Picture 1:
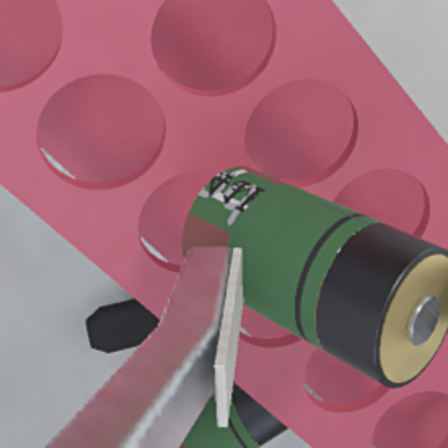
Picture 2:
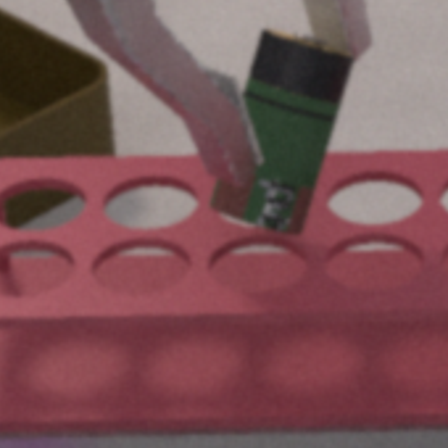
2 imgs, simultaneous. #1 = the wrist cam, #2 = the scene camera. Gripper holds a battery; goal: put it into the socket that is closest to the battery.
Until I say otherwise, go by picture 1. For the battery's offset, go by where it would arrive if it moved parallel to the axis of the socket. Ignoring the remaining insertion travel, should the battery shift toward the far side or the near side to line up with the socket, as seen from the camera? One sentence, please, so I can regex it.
It should shift toward the far side.
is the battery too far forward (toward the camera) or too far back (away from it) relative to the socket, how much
too far forward, 3 mm
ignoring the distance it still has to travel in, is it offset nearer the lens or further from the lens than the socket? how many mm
nearer the lens, 3 mm
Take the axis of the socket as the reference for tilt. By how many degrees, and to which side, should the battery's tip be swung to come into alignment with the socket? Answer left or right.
32 degrees, right
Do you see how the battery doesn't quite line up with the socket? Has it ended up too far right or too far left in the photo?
It's ended up too far right.
